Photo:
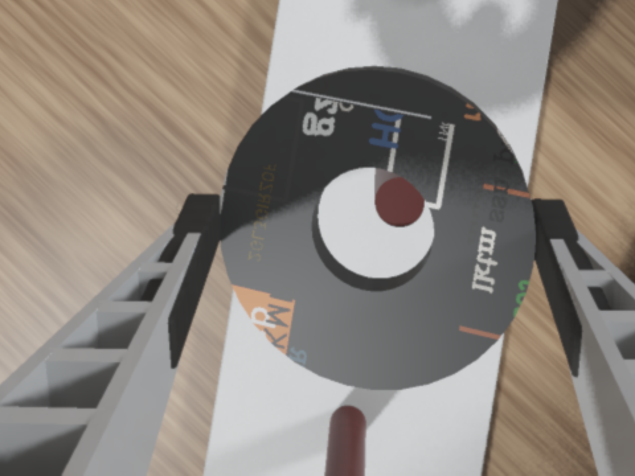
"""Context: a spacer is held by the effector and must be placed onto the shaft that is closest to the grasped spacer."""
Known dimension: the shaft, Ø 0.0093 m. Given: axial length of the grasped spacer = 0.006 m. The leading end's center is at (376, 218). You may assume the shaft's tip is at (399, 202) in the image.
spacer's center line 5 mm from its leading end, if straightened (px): (376, 228)
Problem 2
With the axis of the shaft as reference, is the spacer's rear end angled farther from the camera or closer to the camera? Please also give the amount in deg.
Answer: 0.5° closer
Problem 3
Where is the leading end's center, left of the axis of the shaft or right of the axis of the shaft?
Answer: left
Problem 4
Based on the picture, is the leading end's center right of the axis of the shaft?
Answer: no
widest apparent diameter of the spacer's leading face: 313 px
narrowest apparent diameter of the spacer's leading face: 295 px
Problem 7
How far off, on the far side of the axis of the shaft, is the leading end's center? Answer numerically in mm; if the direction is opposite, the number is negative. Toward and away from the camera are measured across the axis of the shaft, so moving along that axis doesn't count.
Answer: +1
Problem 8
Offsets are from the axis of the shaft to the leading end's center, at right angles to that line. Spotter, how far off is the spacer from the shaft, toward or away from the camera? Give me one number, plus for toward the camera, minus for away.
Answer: -1 mm
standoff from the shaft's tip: 6 mm
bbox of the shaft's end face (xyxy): [374, 177, 424, 227]
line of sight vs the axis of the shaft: 17.3°
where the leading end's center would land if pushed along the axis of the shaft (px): (376, 207)
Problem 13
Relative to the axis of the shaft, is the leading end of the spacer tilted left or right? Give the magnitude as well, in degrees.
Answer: 7.5° right
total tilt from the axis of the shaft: 7.5°
